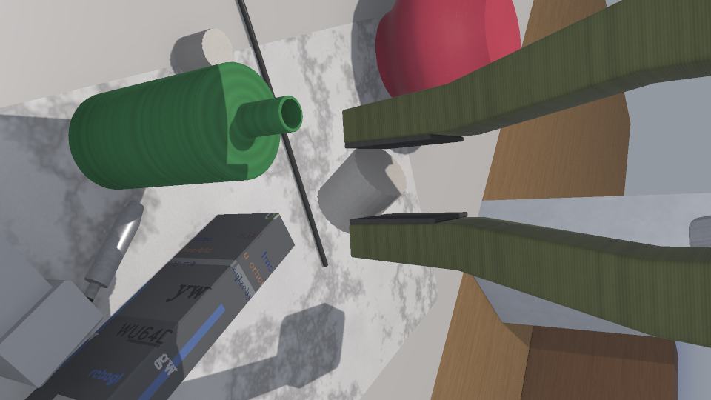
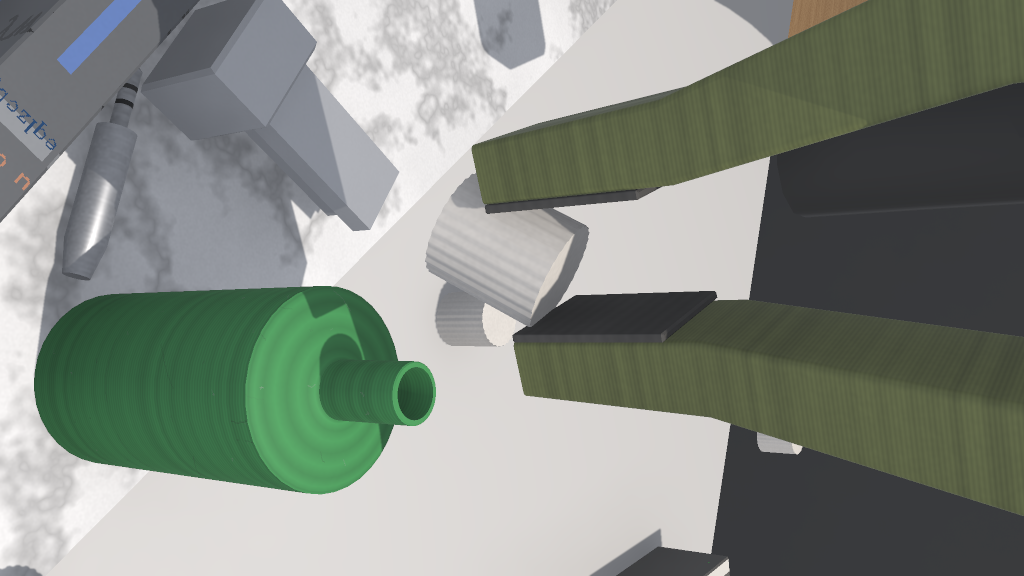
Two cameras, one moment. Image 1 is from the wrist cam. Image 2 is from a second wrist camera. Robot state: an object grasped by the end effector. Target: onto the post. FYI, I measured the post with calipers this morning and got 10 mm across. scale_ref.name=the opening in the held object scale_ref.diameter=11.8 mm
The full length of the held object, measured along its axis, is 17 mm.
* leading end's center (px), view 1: (343, 208)
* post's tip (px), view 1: (291, 113)
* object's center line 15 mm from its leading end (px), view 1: (377, 173)
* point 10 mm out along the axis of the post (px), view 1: (320, 109)
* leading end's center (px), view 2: (457, 222)
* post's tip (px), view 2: (415, 393)
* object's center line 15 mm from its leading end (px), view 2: (549, 272)
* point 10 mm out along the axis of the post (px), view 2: (465, 396)
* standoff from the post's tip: 15.5 mm
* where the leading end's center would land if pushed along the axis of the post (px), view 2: (377, 229)
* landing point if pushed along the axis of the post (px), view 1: (297, 209)

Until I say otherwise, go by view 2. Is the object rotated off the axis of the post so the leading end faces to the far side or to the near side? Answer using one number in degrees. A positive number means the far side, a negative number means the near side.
-21

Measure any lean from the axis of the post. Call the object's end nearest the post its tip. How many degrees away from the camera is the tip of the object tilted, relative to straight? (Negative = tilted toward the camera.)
-21°

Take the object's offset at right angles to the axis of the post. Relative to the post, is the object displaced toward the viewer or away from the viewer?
Toward the viewer

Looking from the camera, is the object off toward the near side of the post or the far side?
Near side
